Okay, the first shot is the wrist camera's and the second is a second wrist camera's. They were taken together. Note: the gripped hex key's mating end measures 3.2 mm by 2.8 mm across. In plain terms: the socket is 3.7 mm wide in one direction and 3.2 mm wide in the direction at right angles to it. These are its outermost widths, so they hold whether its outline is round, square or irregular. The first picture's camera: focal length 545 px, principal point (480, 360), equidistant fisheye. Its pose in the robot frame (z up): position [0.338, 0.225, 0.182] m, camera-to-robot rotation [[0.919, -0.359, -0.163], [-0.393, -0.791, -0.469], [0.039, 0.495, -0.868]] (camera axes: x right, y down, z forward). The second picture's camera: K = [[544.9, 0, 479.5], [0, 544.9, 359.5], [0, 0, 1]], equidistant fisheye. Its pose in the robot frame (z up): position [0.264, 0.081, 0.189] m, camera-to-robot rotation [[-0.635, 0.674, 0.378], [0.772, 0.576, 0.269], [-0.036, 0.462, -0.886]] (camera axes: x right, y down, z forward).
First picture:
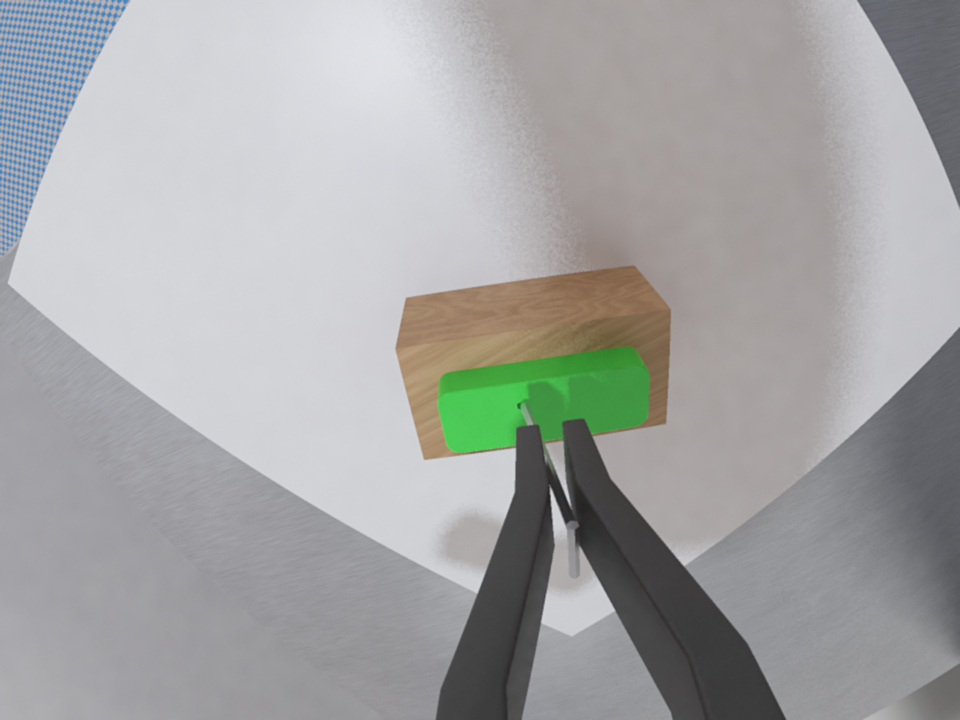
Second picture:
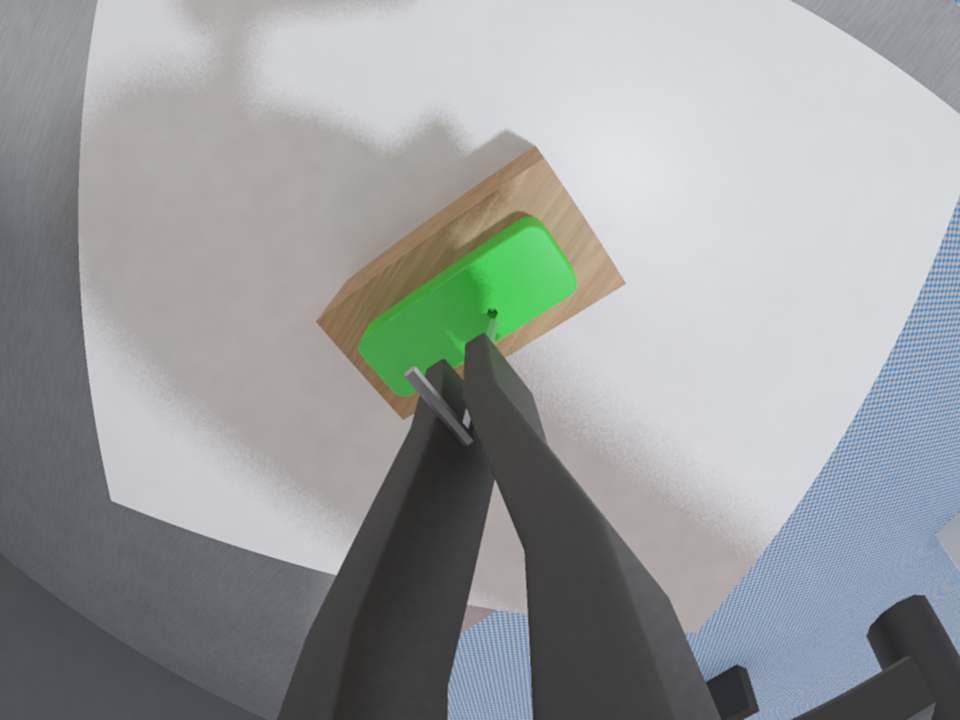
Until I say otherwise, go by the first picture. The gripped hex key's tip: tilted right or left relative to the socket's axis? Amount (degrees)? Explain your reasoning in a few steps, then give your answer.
Tip at (524, 405)
50 mm back along its center line: (566, 512)
If it were straight, that would be at (544, 514)
The difference has a component of 21.7 px right
At about 3.87 px/mm, that's 21.7 / 3.87 = 5.6 mm
Its tail end leans asin(5.6 / 50) = 6° that way, so its tip points left
Answer: left, 6 degrees

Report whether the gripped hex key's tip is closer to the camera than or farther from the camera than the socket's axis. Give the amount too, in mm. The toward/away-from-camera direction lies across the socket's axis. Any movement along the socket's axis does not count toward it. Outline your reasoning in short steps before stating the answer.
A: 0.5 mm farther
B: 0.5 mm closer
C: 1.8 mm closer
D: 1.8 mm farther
The first picture: tip at (524, 405), socket at (521, 405)
The second picture: tip at (493, 322), socket at (492, 313)
Let g be the gap along the axis, d the offset away from the first picture's camera, and s the offset to the right in the first picture
s ≈ 0.8 mm
In the first picture it looks 0.2 mm out along the axis: 0.57 g + 0.82 d = 0.2
In the second picture it looks 2.9 mm out along the axis: 0.38 g - 0.71 d + 0.6 s = 2.9
Solving: g = 3.0 mm, d = -1.8 mm
Answer: C

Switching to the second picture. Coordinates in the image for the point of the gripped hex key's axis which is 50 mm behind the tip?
(468, 419)

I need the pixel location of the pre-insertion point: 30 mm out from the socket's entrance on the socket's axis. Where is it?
(490, 357)

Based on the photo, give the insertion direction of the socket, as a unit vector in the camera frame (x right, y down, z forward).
[0.04, -0.46, 0.89]

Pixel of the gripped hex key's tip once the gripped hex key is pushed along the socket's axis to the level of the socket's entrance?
(493, 318)

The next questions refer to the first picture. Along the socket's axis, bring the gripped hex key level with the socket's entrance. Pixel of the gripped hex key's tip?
(523, 400)
